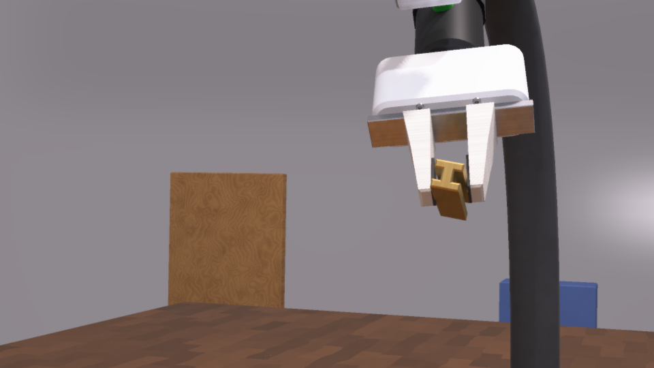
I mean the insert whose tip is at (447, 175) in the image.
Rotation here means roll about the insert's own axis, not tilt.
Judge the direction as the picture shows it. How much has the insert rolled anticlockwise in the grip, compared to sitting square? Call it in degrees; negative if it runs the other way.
-16
